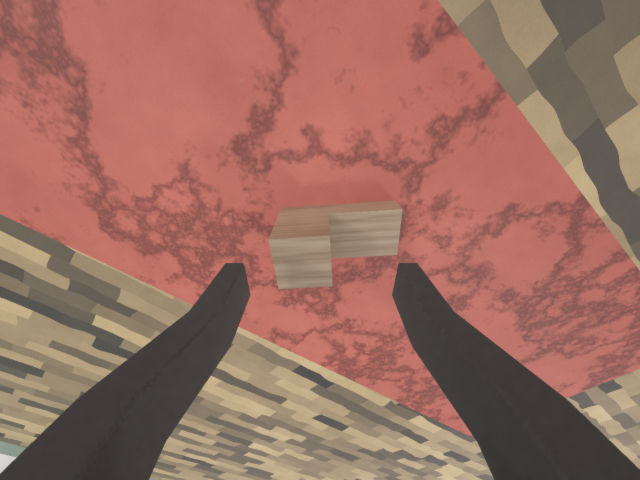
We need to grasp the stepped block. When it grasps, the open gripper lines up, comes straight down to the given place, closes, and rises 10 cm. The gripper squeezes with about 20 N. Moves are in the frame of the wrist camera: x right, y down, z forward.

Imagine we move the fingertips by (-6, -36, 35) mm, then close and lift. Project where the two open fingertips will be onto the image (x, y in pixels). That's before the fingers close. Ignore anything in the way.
(256, 210) and (366, 210)

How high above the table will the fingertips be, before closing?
17 mm

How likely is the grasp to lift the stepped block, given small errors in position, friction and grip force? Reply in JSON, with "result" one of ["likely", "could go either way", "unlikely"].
{"result": "likely"}

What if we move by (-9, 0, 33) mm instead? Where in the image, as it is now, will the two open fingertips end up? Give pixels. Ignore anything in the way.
(251, 270) and (361, 270)

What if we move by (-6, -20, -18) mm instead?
(214, 233) and (393, 233)
